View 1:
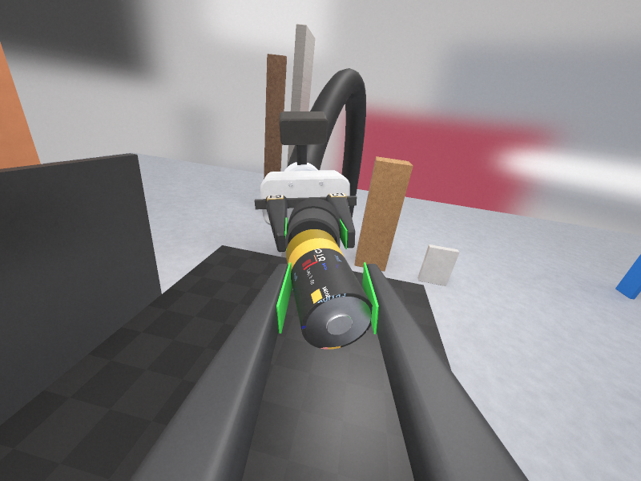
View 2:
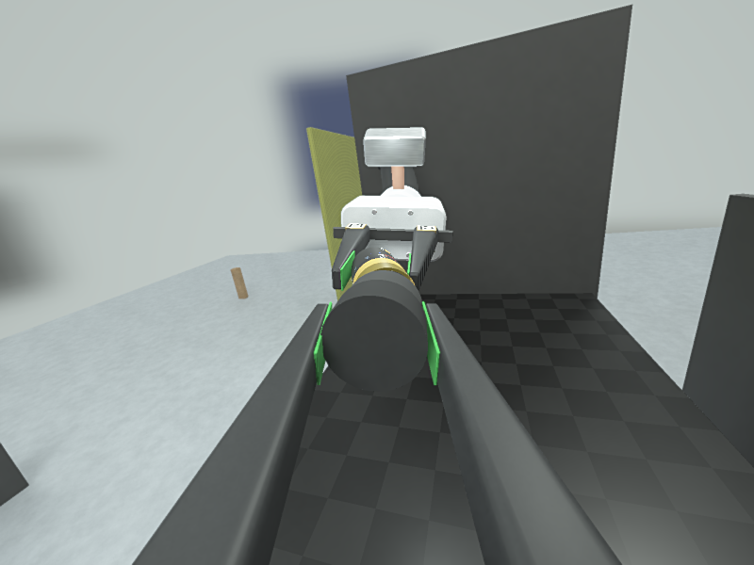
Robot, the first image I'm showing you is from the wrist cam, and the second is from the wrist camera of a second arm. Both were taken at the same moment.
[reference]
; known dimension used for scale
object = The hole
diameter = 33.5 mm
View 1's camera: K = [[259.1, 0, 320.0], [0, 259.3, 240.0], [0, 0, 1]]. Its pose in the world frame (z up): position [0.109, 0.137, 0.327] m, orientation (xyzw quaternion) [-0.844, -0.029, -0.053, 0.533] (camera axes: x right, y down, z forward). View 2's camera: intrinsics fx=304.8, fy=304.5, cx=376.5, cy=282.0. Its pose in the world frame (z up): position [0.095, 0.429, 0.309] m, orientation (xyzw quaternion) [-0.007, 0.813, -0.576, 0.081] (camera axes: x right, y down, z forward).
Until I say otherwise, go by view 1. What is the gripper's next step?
Tilt the gripped piece's rear end 14 degrees left, pivoting on its tip. Then slide it straight in.
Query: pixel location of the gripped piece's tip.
(311, 252)
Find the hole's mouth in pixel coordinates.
(312, 243)
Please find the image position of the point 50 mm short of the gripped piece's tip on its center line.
(332, 306)
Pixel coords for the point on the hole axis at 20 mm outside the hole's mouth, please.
(311, 258)
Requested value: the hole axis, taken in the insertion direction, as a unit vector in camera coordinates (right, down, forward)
[0.02, -0.45, 0.89]
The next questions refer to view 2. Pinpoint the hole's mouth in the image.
(383, 307)
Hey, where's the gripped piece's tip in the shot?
(386, 298)
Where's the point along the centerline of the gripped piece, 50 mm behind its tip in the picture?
(375, 273)
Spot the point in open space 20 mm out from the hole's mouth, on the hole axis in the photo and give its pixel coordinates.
(387, 292)
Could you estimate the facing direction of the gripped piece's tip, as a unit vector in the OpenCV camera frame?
[0.12, 0.28, -0.95]
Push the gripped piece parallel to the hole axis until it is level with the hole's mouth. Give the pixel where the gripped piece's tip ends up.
(383, 307)
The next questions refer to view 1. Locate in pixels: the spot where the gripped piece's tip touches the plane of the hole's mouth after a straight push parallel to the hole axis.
(312, 243)
